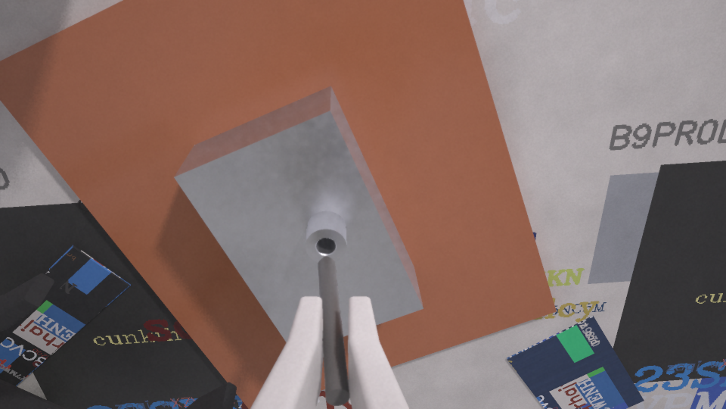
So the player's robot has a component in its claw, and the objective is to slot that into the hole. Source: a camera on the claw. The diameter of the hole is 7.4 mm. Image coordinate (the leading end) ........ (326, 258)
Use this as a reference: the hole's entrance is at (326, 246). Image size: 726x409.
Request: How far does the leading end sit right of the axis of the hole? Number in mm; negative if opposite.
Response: 0.2
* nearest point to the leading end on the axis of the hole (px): (325, 251)
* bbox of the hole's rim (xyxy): [316, 238, 335, 254]

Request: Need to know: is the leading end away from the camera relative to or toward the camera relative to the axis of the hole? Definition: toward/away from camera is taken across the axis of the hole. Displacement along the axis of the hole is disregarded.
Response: away

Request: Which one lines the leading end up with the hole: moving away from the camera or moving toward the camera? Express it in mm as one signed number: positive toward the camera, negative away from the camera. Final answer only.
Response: 3.3
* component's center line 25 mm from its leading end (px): (329, 301)
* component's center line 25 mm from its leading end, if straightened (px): (324, 301)
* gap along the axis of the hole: 3.0 mm
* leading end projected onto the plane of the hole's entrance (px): (326, 253)
